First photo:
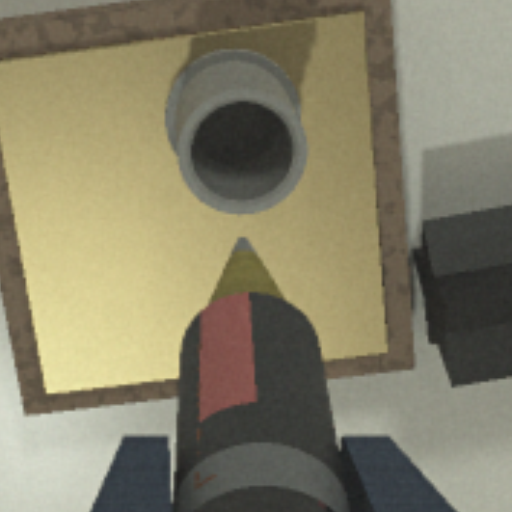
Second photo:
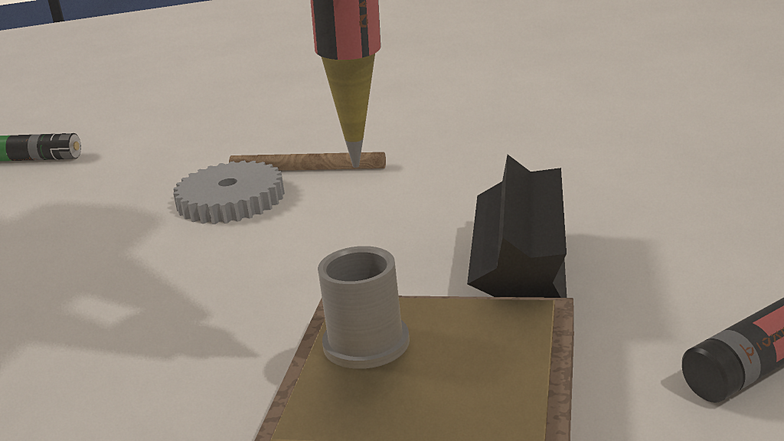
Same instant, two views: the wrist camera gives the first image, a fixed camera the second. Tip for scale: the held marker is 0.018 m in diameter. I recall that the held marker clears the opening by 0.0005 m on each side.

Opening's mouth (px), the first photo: (242, 153)
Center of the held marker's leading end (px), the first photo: (242, 241)
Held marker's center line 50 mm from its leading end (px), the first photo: (254, 414)
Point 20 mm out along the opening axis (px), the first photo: (251, 185)
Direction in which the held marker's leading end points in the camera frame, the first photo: [0.05, -0.39, 0.92]
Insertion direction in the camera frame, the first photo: [0.00, -0.33, 0.94]
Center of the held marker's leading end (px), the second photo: (355, 166)
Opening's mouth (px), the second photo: (356, 264)
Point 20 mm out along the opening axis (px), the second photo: (348, 206)
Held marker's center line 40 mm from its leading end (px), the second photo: (346, 33)
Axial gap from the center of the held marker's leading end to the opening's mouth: 34.5 mm
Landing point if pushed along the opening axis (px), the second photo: (368, 269)
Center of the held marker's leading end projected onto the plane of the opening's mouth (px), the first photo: (229, 178)
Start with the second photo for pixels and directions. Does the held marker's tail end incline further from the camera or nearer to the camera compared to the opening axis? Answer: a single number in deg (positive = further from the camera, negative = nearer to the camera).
-4
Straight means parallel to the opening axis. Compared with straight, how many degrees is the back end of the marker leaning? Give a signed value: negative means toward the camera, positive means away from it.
-4°
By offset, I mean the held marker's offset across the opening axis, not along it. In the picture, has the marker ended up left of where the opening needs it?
No
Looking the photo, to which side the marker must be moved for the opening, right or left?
Left
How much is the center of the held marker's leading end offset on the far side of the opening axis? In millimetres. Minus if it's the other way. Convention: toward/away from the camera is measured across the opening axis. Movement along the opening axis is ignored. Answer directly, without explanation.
-4.1
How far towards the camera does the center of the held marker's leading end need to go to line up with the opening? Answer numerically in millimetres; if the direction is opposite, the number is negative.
-4.1
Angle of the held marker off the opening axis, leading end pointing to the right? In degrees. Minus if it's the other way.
-3
